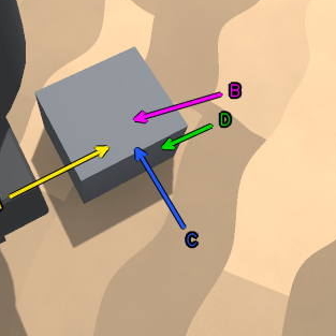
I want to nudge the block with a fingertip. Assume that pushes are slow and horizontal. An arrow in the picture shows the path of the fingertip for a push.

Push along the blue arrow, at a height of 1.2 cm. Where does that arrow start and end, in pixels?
From (183, 227) to (136, 149)

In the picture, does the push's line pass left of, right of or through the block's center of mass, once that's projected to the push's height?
Right of it

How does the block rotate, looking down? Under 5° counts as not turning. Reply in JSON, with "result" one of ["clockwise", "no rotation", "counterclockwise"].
{"result": "counterclockwise"}
